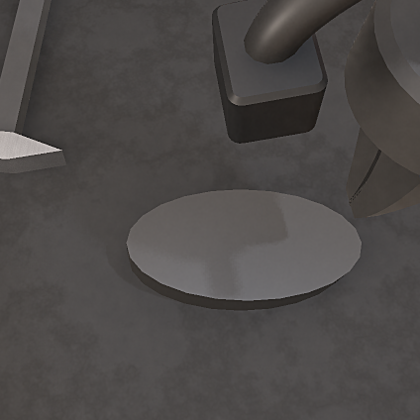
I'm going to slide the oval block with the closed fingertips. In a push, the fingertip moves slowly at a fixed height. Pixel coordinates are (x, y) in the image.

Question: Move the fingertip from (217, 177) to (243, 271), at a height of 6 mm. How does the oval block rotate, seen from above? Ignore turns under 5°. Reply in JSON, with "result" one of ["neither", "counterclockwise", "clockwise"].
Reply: {"result": "neither"}
